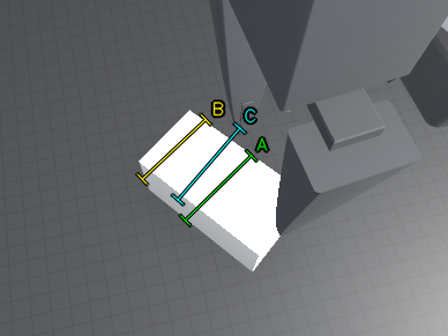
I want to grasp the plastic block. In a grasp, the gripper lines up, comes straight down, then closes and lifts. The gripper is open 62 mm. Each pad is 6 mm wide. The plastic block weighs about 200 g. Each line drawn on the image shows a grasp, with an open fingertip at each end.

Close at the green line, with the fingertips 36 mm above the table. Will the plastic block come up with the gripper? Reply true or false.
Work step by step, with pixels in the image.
Open fingertips: [185, 220] and [251, 155]
Way in: clear.
The fingers overlap it by 13 mm from their tips.
Width at the pads: 48 mm
Once gripped, the pads press on it about 5° from head-on.
Weight: about 200 g
Center of mass: [221, 192], 3 mm horizontally from the middle of where it's gripped
The pads can hold that.
Answer: true
